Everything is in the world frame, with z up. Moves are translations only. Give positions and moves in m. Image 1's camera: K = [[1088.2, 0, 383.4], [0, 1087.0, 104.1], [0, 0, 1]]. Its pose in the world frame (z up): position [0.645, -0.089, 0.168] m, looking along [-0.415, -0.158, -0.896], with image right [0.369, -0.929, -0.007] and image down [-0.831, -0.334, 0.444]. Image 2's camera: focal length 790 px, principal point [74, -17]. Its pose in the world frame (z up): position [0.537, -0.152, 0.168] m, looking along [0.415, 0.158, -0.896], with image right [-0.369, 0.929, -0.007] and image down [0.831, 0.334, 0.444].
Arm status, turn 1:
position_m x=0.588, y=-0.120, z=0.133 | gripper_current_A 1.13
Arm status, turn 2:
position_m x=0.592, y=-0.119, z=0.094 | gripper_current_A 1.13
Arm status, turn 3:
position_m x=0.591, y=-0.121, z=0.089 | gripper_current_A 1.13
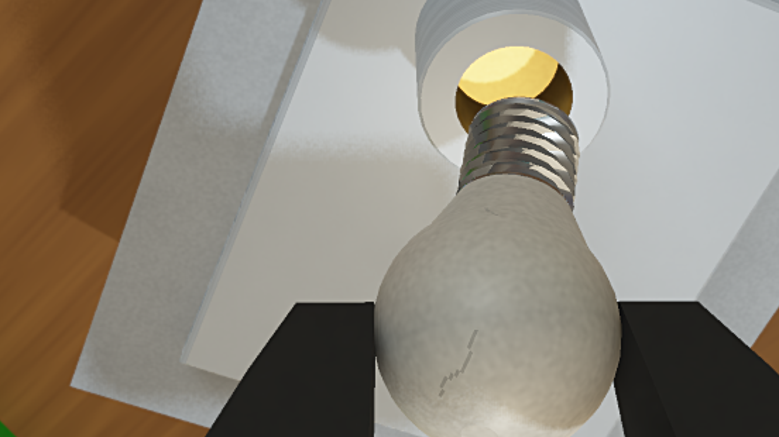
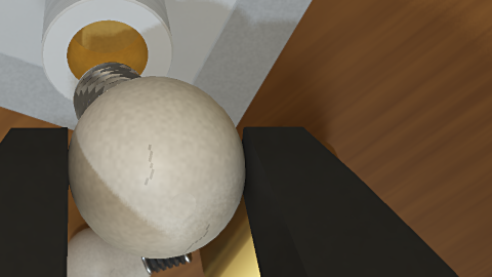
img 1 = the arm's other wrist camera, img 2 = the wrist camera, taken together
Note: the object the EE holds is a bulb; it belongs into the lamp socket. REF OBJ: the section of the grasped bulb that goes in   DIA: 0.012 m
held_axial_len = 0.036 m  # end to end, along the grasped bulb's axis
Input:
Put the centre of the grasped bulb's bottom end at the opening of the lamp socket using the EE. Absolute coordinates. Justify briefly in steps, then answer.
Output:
Now at x=0.591, y=-0.121, z=0.089
Move by x=-0.001, y=0.000, z=-0.011
x: 0.591 - 0.001 = 0.590
y: -0.121 + 0.000 = -0.121
z: 0.089 - 0.011 = 0.078
=> x=0.590, y=-0.121, z=0.078
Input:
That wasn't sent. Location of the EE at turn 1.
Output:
x=0.588, y=-0.120, z=0.133
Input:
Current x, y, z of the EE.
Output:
x=0.591, y=-0.121, z=0.089
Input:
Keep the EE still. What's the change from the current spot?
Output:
x=0.000, y=0.000, z=0.000
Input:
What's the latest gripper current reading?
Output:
1.13 A
